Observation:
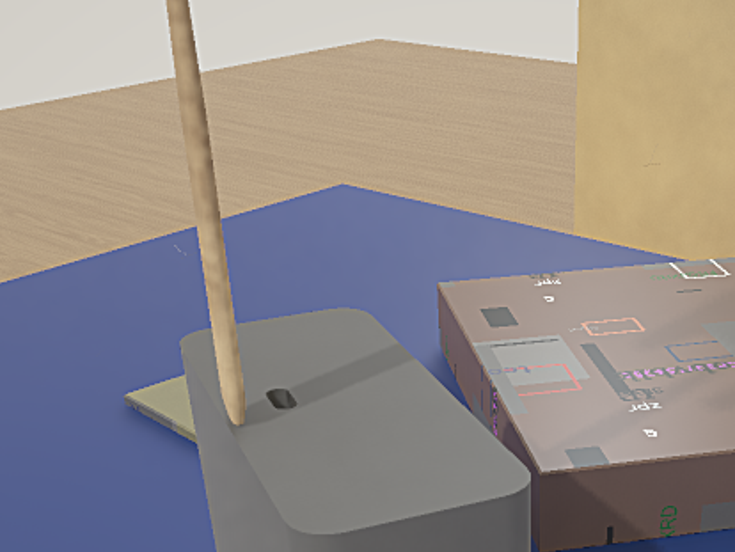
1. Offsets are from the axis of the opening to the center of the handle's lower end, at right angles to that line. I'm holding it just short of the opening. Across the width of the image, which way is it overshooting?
To the left.
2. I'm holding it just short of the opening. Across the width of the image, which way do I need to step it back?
To the right.
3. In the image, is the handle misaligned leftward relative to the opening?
Yes
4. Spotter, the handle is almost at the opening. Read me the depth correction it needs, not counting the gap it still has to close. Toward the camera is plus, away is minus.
-8.4 mm
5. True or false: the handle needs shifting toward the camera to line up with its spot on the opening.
False
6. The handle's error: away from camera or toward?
Toward the camera.
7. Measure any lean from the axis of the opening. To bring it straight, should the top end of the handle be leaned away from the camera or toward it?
Lean it 5.4 degrees toward the camera.
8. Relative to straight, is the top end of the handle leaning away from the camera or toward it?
It leans 5.4 degrees away from the camera.
